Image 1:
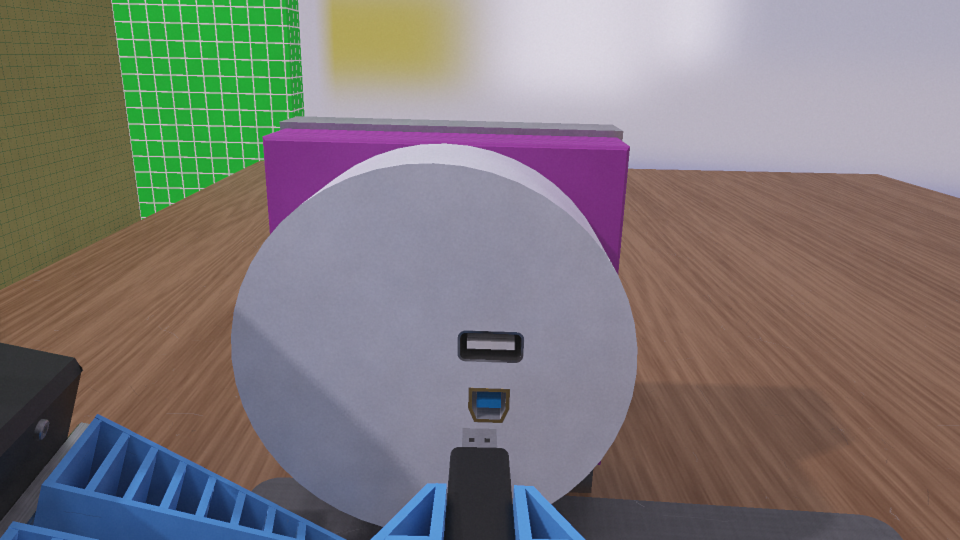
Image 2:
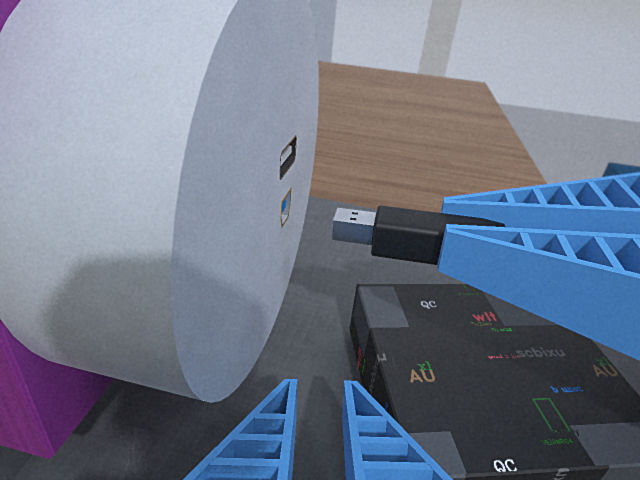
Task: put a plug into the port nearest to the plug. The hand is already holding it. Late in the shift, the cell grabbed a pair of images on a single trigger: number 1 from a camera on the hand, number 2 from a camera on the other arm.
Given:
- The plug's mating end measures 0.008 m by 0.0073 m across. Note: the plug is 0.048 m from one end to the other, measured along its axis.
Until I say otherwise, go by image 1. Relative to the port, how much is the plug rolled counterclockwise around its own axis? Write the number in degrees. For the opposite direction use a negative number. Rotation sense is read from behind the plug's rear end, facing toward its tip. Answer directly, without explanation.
0
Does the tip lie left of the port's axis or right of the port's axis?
Left
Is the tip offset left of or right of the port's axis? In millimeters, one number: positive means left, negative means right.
2.1
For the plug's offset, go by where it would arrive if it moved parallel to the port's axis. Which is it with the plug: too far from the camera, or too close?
Too far from the camera, 1.1 mm.
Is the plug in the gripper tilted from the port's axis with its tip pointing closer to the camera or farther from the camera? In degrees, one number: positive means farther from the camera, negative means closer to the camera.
3
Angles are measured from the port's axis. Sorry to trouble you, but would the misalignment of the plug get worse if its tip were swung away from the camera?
Yes
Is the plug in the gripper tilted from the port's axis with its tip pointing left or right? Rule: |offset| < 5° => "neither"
neither
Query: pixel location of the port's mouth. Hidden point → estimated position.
(488, 405)
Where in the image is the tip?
(479, 441)
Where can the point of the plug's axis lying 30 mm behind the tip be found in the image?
(479, 519)
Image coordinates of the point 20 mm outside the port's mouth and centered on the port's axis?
(487, 448)
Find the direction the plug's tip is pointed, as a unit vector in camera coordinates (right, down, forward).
[0.00, -0.26, 0.96]
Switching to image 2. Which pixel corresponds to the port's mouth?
(285, 208)
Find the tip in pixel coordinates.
(334, 224)
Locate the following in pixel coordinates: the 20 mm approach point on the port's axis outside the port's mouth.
(350, 220)
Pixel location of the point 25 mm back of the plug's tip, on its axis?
(419, 235)
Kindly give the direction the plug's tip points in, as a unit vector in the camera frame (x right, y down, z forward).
[-0.98, -0.14, 0.15]
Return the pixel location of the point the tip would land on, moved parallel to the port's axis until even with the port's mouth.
(283, 215)
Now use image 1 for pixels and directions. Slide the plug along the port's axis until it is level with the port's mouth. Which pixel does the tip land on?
(480, 408)
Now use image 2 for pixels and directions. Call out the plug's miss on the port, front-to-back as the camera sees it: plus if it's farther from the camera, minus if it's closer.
-1.3 mm
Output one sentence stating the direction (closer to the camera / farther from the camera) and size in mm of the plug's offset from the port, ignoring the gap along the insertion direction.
The plug is 1.3 mm closer to the camera.
